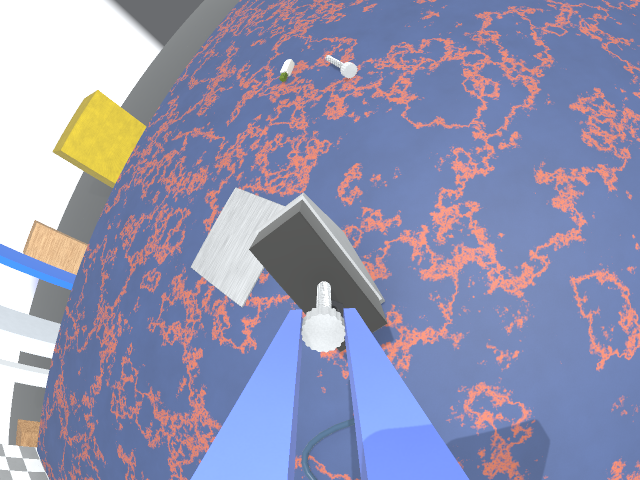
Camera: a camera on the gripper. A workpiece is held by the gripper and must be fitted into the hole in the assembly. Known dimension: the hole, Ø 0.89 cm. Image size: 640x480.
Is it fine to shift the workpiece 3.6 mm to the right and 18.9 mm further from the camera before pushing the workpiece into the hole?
No. Tilt the workpiece's tail end 5 degrees further from the camera, pivoting on its tip. Then make that move, and guide it straight in.
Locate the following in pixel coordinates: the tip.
(324, 287)
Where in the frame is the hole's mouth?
(331, 311)
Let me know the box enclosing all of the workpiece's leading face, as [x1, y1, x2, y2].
[317, 281, 330, 293]
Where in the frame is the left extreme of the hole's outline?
(324, 312)
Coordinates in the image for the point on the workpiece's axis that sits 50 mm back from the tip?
(323, 327)
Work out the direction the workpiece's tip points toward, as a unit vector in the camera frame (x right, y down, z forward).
[0.02, -0.22, 0.98]
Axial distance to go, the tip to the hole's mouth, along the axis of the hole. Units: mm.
3.3 mm
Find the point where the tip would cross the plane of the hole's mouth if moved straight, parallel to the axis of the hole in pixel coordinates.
(323, 284)
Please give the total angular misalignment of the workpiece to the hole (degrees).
6 degrees
